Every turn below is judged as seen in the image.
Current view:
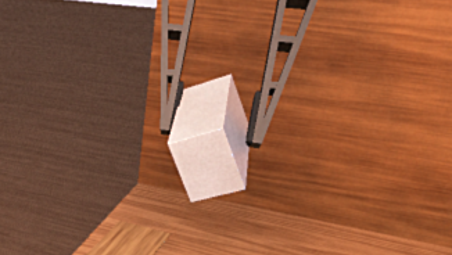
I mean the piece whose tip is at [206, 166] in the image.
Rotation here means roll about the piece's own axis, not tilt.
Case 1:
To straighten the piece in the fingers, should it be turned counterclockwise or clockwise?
Clockwise
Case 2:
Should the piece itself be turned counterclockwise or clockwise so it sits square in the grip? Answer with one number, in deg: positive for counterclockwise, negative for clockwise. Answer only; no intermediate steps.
-28
